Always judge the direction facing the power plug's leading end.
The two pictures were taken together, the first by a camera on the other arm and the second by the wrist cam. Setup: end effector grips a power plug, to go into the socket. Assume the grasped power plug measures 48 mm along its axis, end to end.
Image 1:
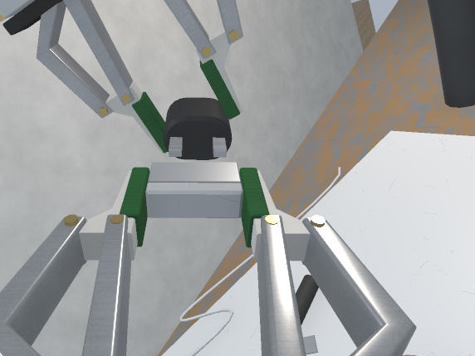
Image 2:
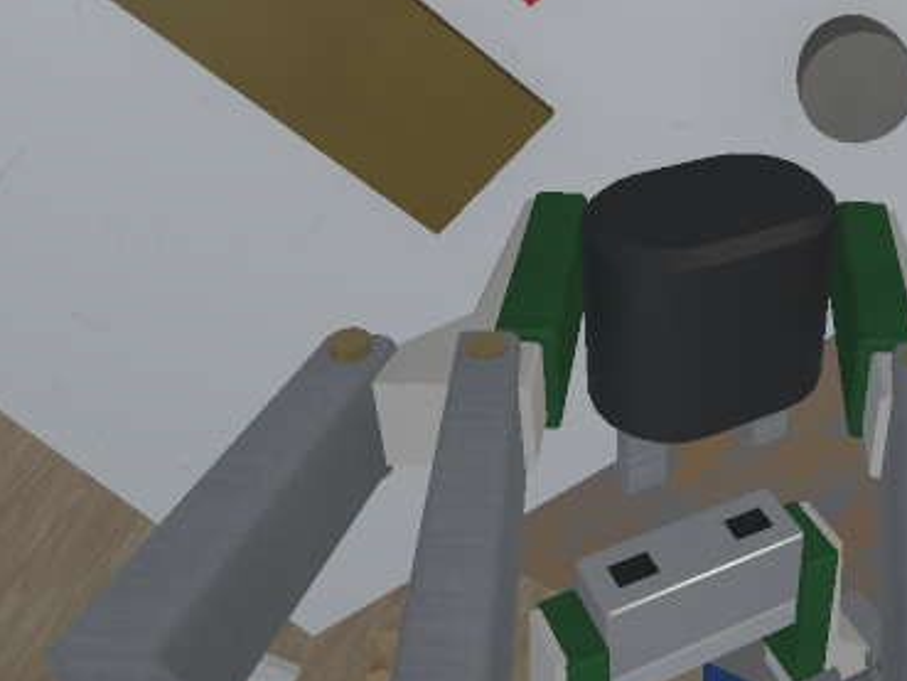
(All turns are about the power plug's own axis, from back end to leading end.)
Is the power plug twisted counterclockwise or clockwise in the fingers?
Clockwise
